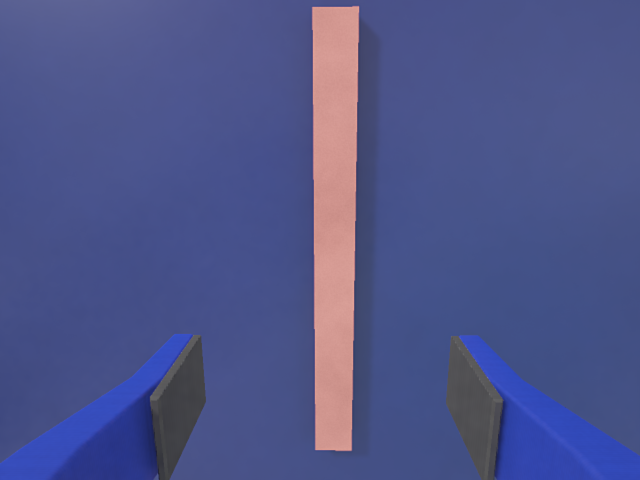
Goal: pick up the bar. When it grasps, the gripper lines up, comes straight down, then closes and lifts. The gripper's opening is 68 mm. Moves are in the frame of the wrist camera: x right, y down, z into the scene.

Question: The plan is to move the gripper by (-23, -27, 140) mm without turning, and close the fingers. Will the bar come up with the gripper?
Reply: No.

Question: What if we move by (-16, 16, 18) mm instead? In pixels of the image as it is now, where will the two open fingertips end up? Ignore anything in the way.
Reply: (169, 399) and (379, 400)

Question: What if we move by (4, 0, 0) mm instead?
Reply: (217, 368) and (461, 370)

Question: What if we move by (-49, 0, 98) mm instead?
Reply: (164, 308) and (293, 309)

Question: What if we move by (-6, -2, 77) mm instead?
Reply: (237, 311) and (381, 312)
